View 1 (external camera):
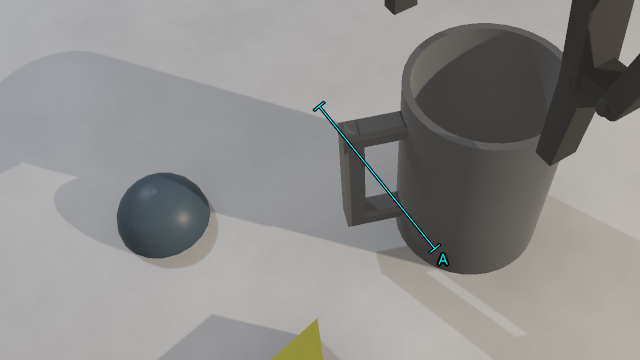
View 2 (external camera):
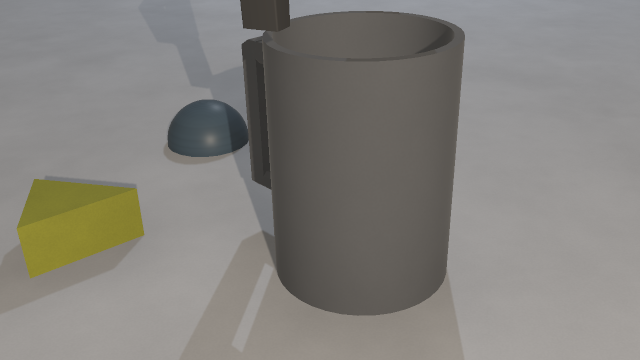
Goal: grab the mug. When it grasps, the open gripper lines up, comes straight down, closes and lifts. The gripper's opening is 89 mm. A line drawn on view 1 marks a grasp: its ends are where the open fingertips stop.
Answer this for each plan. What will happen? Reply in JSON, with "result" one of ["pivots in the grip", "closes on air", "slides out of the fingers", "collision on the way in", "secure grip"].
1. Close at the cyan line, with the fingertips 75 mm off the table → {"result": "secure grip"}
